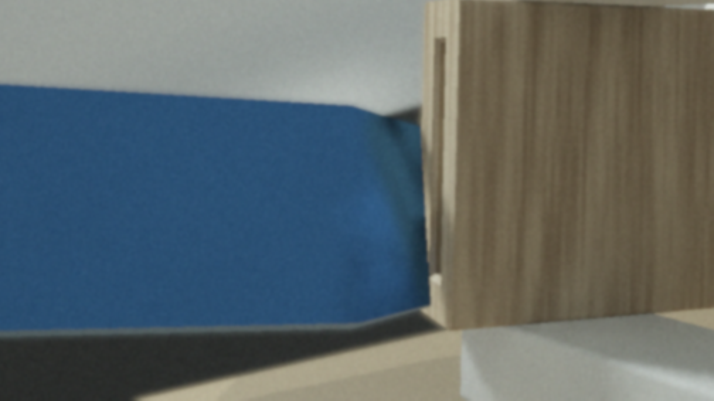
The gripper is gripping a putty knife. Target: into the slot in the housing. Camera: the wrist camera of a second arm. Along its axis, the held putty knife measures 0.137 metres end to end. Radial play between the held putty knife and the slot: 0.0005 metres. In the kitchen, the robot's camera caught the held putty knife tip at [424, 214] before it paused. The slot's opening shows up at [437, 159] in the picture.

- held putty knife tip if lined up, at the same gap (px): [431, 159]
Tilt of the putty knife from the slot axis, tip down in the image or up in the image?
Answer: down
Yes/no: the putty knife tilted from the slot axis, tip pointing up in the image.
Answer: no
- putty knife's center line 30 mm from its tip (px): [133, 208]
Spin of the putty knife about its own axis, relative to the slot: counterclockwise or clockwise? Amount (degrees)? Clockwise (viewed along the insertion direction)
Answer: counterclockwise, 27°
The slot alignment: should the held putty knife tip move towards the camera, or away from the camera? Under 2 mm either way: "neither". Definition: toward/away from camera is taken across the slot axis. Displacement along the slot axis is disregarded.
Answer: towards
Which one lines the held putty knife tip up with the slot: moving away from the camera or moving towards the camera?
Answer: towards
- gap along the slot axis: 1 mm
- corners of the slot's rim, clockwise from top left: [435, 42], [444, 42], [439, 279], [430, 274]
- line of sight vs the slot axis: 73°
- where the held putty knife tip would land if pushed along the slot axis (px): [430, 213]
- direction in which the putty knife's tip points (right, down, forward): [0.90, 0.08, 0.42]
